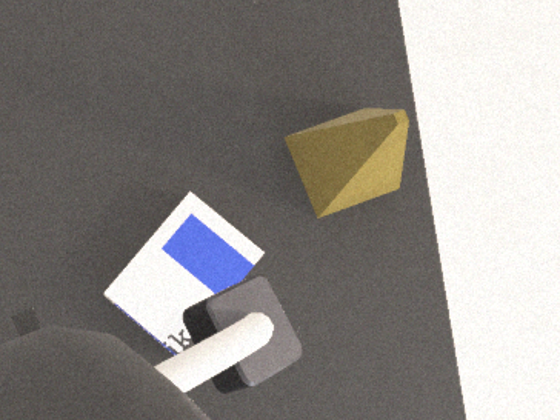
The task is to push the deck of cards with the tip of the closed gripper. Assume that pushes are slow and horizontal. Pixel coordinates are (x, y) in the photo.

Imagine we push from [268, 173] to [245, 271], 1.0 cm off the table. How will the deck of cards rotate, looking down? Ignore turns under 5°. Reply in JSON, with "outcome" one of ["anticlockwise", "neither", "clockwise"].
{"outcome": "clockwise"}
